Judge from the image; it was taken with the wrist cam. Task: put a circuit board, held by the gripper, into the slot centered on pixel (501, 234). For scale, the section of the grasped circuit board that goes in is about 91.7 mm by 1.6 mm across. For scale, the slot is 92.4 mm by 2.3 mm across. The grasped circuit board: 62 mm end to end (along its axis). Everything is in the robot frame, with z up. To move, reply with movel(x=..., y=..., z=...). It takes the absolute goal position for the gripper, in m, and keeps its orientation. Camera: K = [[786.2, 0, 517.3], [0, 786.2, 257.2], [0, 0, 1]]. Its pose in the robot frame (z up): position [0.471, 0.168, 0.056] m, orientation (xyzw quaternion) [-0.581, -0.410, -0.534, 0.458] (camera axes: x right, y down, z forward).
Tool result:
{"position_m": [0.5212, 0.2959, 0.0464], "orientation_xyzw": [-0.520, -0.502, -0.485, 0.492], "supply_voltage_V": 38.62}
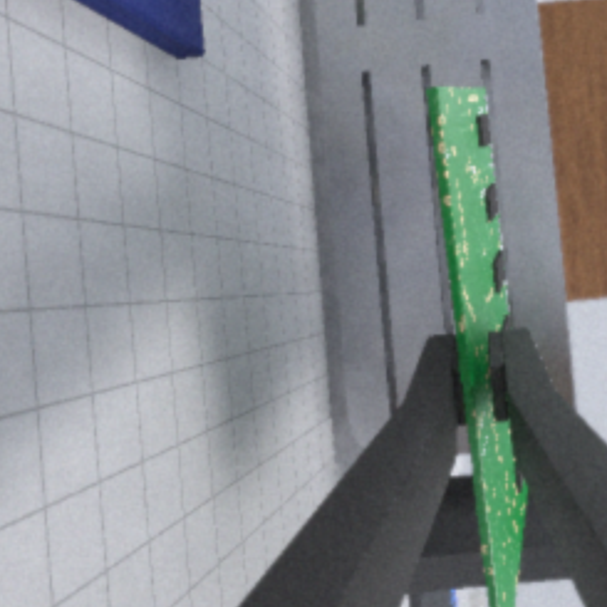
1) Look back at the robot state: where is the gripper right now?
[0.5212, 0.2959, 0.0464]
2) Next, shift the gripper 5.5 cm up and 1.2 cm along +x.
movel(x=0.5332, y=0.2959, z=0.1014)
